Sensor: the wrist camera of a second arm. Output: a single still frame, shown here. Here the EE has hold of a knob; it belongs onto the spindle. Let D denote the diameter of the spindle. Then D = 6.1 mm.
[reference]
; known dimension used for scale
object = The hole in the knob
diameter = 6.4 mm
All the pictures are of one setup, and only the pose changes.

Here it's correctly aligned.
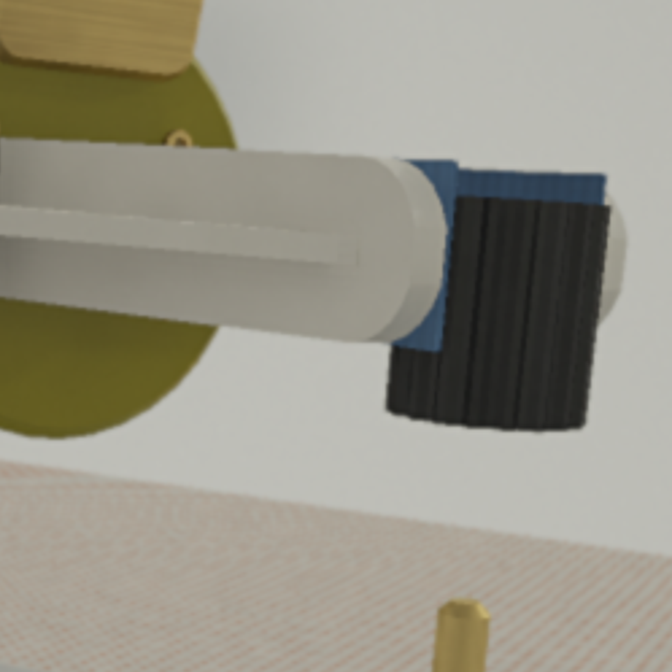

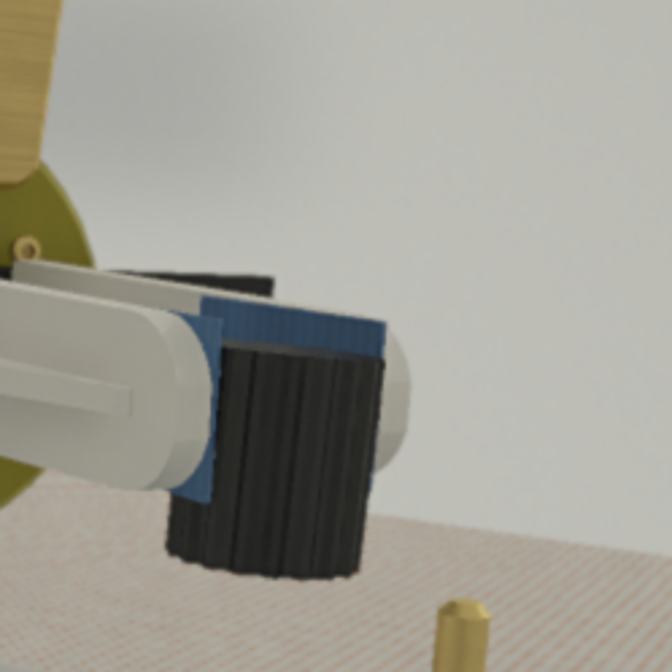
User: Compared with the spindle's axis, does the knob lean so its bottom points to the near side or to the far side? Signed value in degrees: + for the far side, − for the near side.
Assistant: -2
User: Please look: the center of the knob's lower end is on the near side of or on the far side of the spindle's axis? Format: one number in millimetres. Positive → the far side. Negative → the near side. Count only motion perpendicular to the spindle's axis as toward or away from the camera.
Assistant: -4

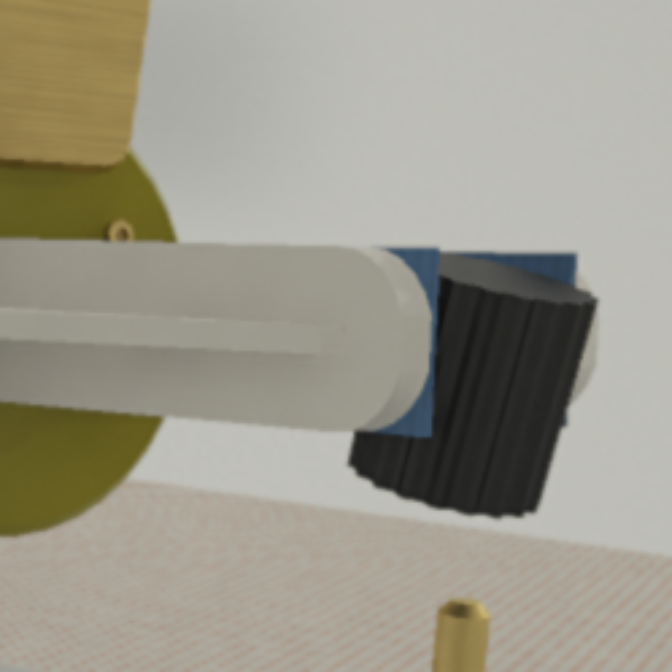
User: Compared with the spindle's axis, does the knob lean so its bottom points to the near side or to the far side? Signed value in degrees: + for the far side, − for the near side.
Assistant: +6
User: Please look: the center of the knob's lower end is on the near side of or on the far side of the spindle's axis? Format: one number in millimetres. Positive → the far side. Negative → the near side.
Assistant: 0

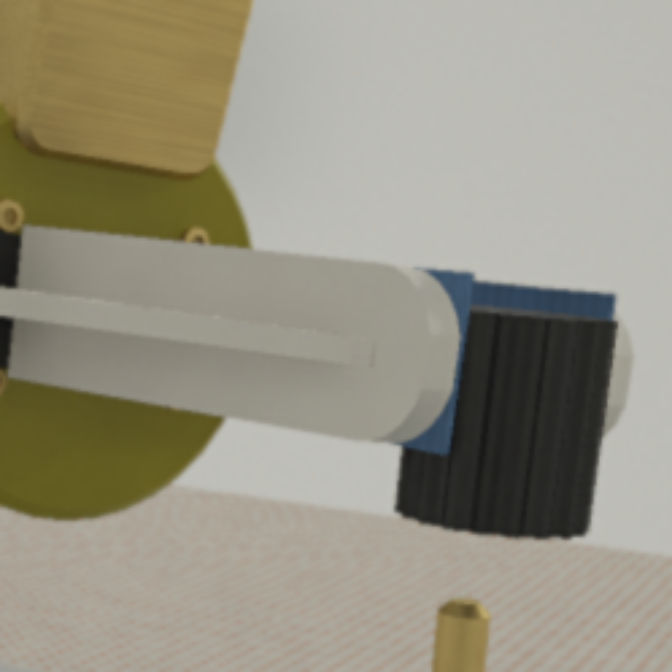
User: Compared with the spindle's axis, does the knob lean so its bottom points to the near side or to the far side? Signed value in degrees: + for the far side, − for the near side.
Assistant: -1
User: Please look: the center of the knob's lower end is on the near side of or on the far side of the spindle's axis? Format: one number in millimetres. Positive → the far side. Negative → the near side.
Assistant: +3

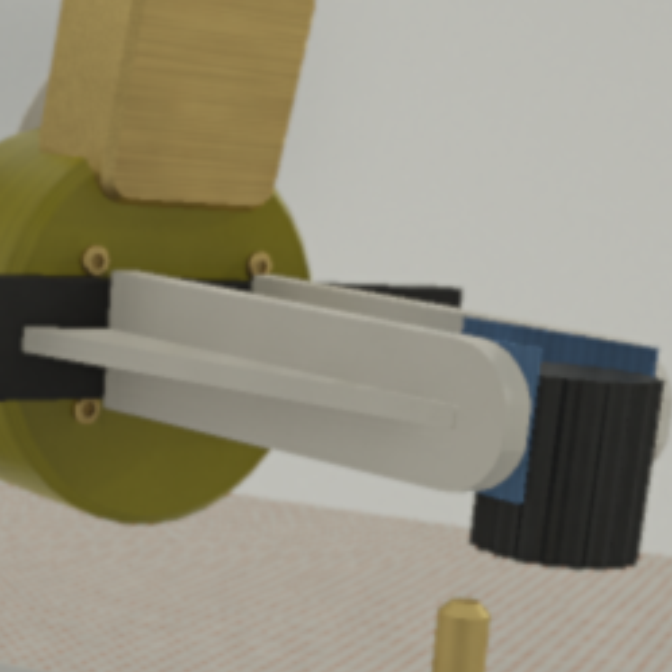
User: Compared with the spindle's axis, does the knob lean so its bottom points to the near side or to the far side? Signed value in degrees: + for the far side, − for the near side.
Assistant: 0
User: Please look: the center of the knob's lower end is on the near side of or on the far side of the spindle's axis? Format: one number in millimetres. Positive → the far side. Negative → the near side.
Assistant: +33

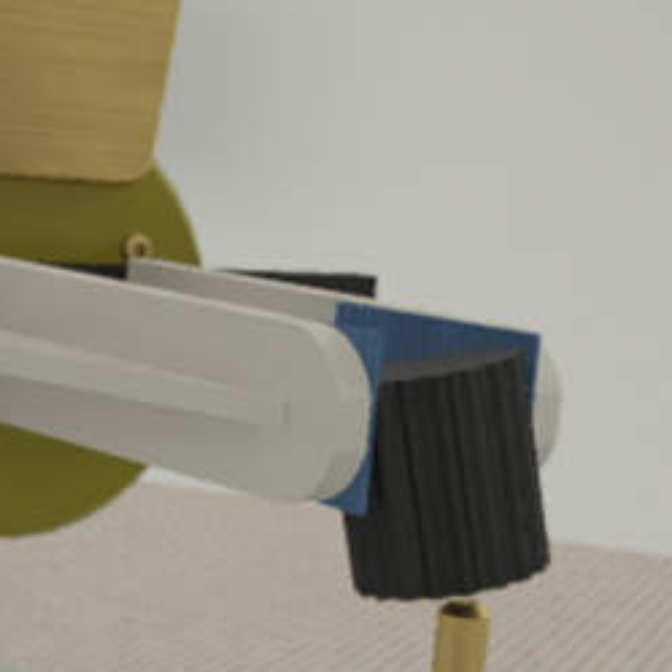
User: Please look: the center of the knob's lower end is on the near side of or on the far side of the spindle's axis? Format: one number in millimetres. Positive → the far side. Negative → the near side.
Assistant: -2

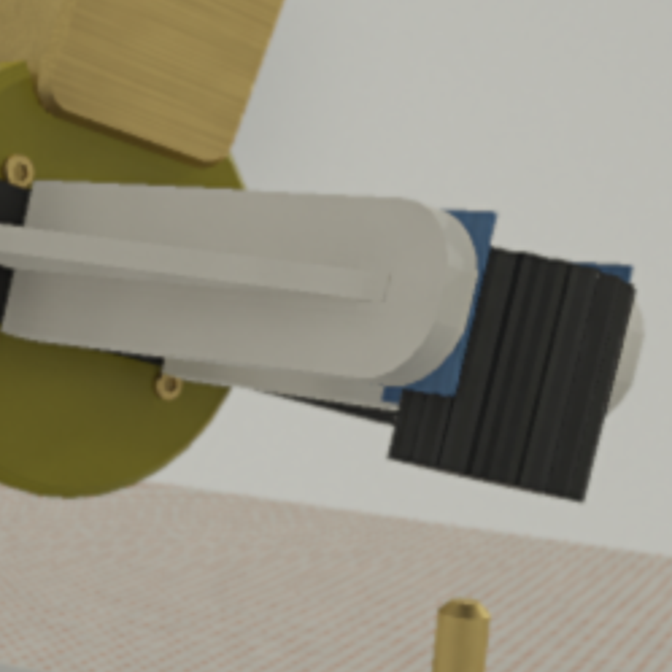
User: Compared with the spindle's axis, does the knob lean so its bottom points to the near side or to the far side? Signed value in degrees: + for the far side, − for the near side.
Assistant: -10
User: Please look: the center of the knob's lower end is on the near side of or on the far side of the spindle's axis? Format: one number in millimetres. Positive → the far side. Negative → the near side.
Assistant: -2

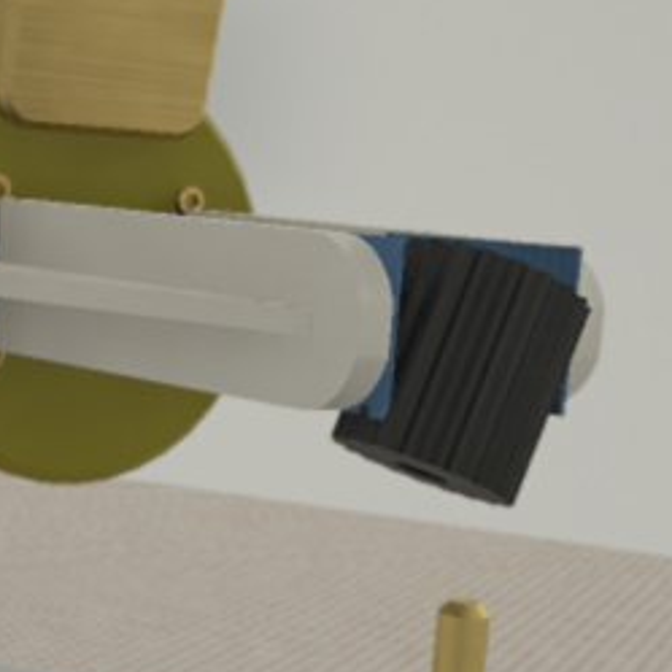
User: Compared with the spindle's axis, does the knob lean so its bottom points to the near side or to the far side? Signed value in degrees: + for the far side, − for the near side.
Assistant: -15
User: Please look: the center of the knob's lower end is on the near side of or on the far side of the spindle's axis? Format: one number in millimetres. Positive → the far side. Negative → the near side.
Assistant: +1
